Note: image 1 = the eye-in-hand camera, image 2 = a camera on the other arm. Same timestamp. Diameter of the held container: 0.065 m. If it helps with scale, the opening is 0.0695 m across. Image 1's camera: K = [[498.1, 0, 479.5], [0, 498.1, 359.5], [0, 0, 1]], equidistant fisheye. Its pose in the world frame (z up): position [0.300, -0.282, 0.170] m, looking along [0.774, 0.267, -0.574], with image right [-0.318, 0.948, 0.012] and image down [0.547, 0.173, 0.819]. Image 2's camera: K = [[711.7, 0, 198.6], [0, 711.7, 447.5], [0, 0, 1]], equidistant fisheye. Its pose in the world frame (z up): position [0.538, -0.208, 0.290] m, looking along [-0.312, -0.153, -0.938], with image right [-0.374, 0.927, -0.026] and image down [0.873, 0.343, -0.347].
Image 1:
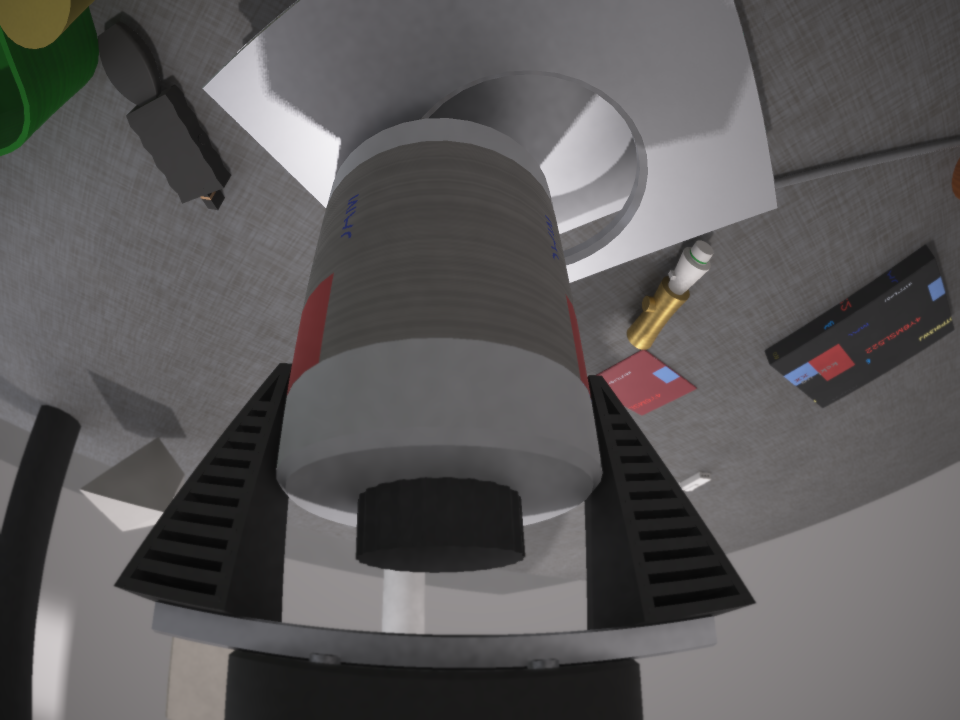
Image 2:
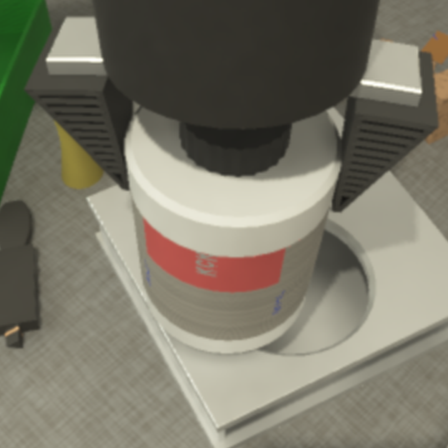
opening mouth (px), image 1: [525, 185]
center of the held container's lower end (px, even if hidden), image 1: [440, 208]
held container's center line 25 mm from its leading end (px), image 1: [439, 270]
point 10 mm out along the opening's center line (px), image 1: [528, 206]
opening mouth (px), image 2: [287, 276]
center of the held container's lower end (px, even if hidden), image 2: [224, 282]
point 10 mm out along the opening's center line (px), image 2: [289, 262]
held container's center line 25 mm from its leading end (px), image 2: [227, 247]
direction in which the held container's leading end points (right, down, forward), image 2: [0.00, 0.30, 0.95]
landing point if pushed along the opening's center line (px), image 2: [224, 286]
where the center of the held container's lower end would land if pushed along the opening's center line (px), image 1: [440, 202]

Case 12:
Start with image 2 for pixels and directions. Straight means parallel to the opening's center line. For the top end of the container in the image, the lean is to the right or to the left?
right

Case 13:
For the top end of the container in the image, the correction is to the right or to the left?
left

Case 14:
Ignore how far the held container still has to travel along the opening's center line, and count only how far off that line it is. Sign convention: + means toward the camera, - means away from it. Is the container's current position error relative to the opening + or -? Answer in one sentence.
The error is +.

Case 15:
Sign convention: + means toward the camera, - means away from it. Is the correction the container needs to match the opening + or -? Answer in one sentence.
The correction is -.

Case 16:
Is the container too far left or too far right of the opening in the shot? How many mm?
Left, 24.8 mm

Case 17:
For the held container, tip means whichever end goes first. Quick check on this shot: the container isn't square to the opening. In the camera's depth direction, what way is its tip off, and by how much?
Away from the camera, 3°

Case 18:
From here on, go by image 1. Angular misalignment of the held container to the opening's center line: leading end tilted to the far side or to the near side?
near side

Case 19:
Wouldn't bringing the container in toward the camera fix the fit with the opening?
Yes
